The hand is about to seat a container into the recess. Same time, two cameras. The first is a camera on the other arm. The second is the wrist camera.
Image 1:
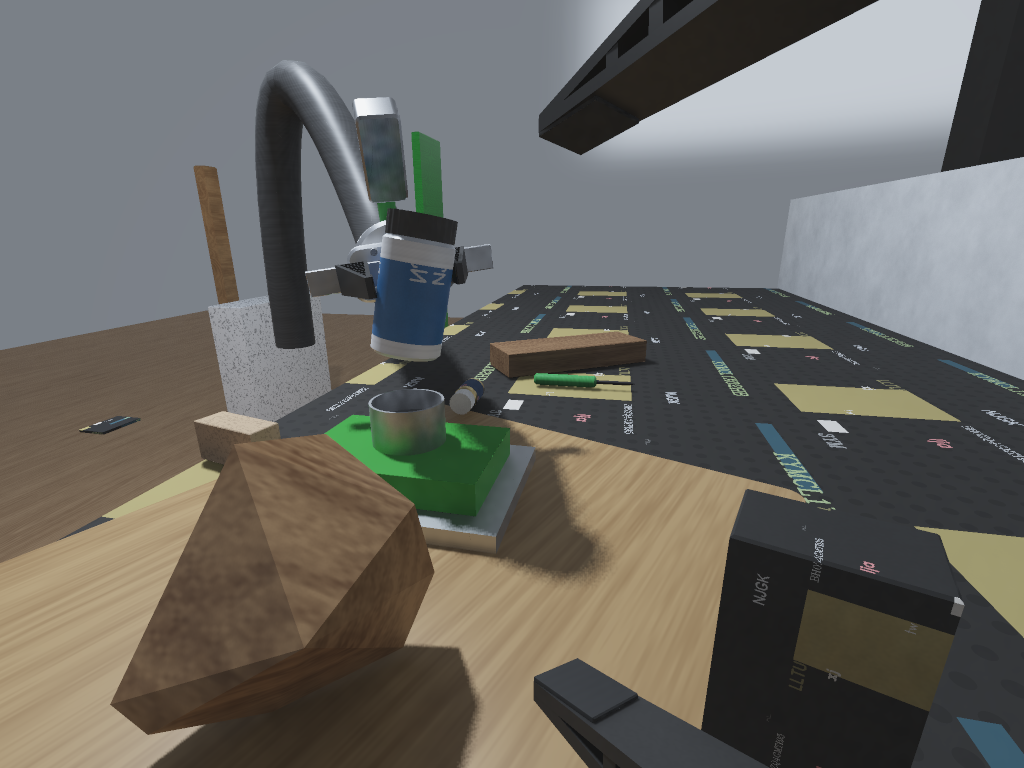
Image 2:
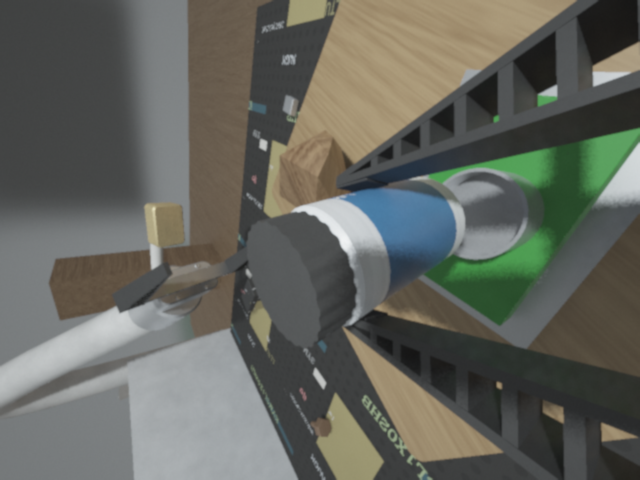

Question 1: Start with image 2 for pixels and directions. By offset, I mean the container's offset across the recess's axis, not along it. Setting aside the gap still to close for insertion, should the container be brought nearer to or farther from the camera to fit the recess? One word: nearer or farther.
nearer

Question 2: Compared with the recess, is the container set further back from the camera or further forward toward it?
Further back

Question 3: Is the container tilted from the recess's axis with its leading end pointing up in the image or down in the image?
Up

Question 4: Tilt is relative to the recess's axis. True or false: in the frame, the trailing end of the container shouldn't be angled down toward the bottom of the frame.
True
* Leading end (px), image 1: (405, 353)
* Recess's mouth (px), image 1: (406, 400)
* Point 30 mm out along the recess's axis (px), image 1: (403, 350)
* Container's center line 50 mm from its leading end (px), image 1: (417, 262)
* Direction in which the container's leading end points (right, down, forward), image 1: [-0.17, 0.95, 0.24]
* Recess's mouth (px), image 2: (471, 214)
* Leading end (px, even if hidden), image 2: (420, 220)
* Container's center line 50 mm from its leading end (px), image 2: (340, 256)
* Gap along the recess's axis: 30.4 mm
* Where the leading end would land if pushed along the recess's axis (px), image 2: (453, 217)
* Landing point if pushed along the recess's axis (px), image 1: (409, 404)

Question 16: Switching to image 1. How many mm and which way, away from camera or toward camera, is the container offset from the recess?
8.6 mm toward the camera.

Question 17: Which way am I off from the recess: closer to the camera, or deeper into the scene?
Closer to the camera.

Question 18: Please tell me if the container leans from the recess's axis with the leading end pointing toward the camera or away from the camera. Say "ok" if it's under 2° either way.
ok
